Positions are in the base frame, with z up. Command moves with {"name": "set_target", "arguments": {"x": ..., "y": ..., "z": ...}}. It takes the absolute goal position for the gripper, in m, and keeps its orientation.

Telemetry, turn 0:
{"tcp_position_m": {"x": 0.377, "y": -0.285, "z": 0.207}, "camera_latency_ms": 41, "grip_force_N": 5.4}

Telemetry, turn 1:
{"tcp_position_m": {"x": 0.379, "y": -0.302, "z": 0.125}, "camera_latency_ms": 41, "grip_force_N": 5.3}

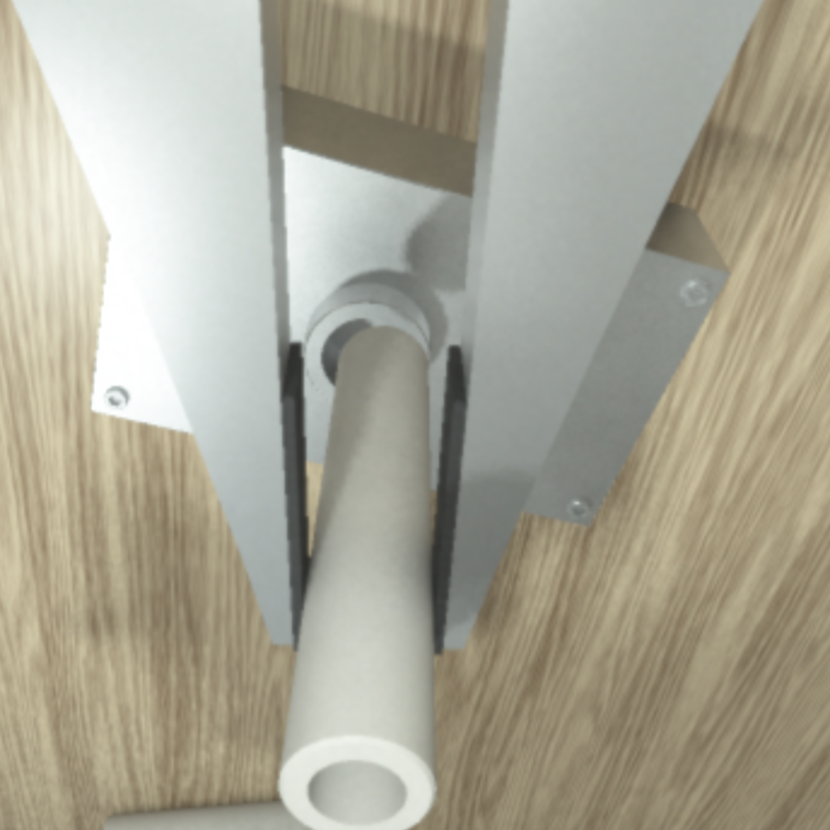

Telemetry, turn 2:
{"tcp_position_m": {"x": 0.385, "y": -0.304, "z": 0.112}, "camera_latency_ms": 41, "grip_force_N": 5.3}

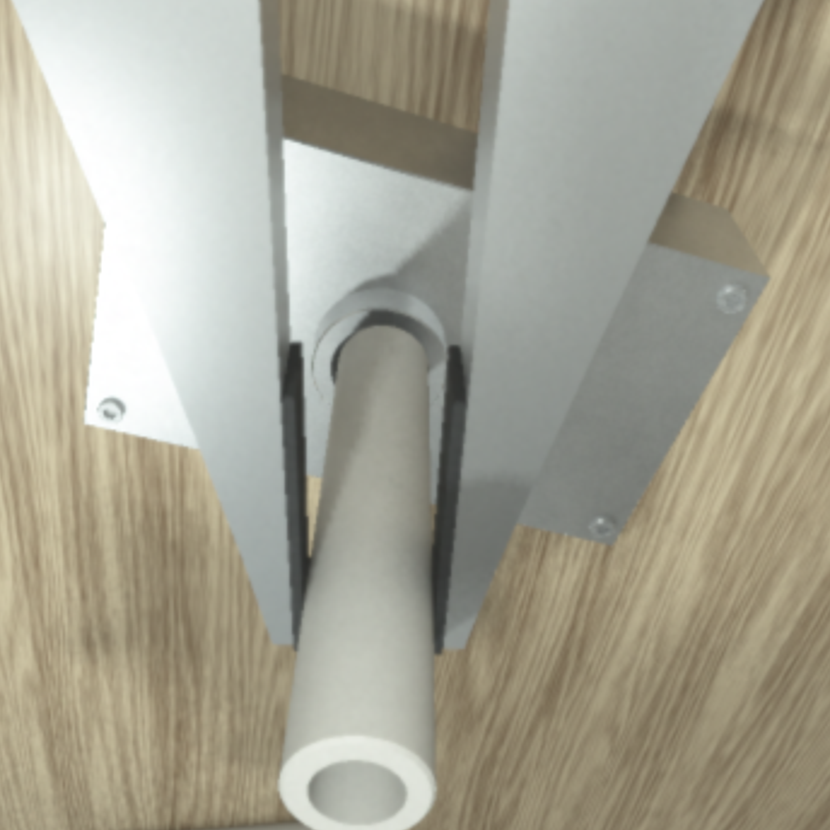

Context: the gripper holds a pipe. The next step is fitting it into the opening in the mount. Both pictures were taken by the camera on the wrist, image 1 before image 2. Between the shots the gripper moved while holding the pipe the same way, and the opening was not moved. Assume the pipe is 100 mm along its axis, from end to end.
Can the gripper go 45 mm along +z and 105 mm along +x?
{"name": "set_target", "arguments": {"x": 0.490, "y": -0.304, "z": 0.157}}
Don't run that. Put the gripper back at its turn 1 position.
{"name": "set_target", "arguments": {"x": 0.379, "y": -0.302, "z": 0.125}}
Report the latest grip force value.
5.3 N
